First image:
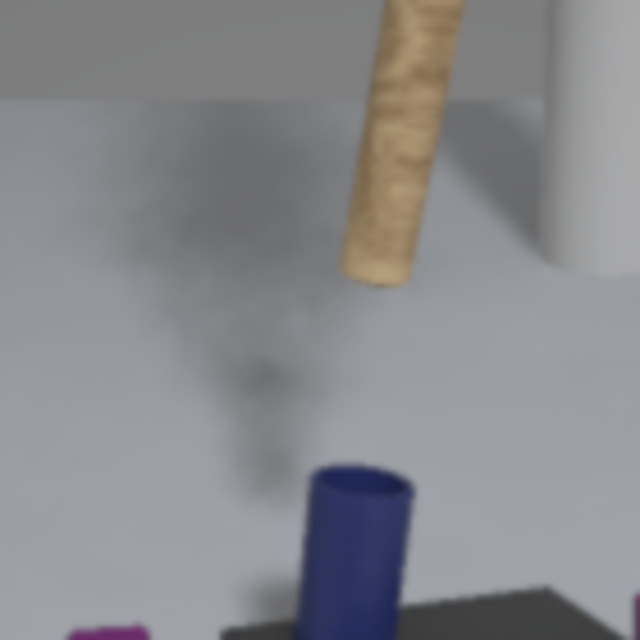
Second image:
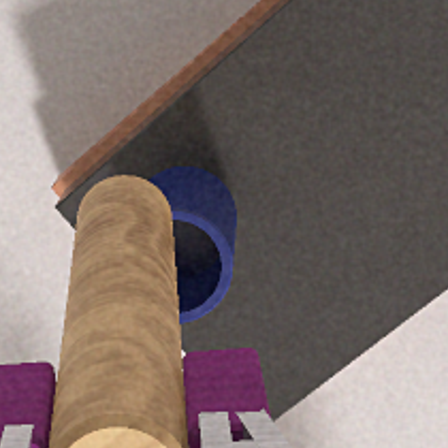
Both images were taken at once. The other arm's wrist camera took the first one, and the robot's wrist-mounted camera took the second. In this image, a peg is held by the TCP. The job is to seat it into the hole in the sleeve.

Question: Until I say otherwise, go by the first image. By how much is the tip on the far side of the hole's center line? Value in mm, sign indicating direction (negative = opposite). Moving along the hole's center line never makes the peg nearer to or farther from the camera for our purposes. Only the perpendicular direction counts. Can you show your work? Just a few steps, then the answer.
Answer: The first image: tip at (373, 276), hole at (362, 481)
The second image: tip at (124, 219), hole at (173, 267)
Let g be the gap along the axis, d the offset away from the first image's camera, and s the offset to the right in the first image
s ≈ -2.3 mm
In the first image it looks 37.6 mm out along the axis: 0.94 g + 0.33 d = 37.6
In the second image it looks -5.1 mm out along the axis: 0.27 g - 0.9 d - 0.35 s = -5.1
Solving: g = 34.1 mm, d = 16.8 mm
Answer: 16.8
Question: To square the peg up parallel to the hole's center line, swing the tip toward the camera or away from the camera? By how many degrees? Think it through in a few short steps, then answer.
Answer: If it were straight, the peg would be seen about 78° from end-on
It's seen about 73° from end-on
Its rear end leans 78 - 73 = 5° toward the camera, so its tip points away from the camera
Answer: Toward, 5°
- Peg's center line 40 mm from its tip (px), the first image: (415, 51)
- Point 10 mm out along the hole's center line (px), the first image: (368, 429)
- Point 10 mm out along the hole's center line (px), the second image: (169, 283)
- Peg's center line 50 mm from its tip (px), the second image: (121, 358)
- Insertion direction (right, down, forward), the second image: [0.11, -0.37, 0.92]
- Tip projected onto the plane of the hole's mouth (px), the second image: (143, 171)
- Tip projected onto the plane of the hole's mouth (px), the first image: (354, 451)
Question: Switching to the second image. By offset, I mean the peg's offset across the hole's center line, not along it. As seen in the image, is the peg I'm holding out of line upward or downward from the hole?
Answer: upward
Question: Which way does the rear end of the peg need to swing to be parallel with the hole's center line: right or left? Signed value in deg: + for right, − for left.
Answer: -5
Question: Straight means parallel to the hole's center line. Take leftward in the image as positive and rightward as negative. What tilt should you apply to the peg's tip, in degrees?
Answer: -5°
